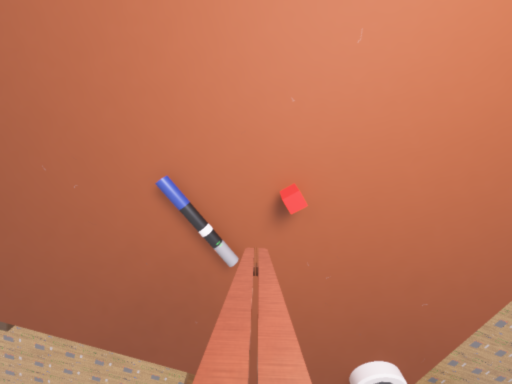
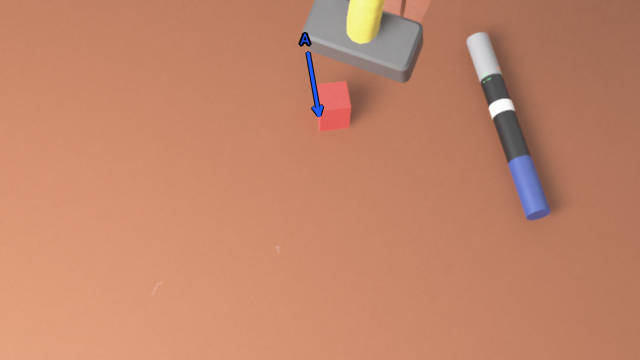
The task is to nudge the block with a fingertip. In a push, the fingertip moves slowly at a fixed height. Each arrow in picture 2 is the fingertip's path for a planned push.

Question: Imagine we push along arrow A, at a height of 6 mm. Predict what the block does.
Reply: It slides, and turns counterclockwise by about 50° (seen from above).
